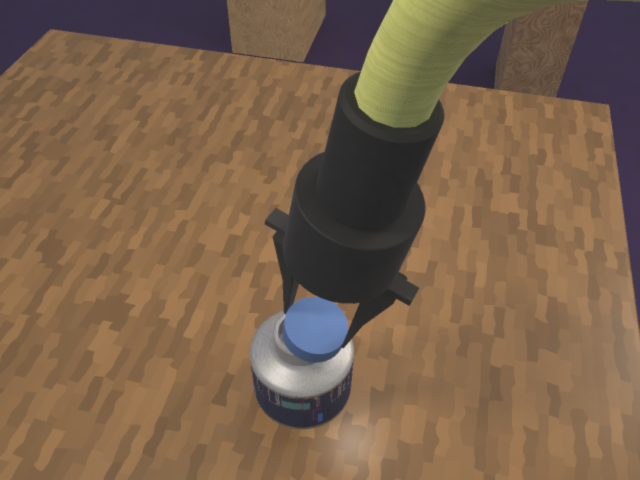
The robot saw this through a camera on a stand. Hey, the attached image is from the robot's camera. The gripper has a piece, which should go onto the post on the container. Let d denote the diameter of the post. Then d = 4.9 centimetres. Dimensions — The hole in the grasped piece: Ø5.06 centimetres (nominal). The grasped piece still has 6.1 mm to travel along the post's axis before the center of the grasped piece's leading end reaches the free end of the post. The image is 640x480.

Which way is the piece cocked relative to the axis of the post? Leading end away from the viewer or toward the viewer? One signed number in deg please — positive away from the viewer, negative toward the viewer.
6
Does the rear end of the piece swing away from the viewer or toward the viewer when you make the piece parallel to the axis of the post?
away
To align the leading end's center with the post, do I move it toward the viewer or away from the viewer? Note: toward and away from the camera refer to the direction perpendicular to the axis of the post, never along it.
away
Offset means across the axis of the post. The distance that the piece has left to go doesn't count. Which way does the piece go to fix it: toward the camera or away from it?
Away from the camera, 7.1 mm.
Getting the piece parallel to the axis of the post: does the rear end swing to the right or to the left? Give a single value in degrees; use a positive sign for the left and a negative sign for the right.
9
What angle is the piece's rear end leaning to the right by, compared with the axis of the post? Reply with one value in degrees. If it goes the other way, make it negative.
9
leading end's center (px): (313, 333)
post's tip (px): (301, 331)
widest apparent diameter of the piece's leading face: 63 px
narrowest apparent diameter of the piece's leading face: 55 px
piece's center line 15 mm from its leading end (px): (316, 325)
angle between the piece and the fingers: 0°
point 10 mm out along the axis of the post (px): (301, 324)
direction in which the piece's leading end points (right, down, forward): [-0.17, 0.59, 0.79]
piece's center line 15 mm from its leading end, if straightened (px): (313, 323)
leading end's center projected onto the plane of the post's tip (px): (313, 337)
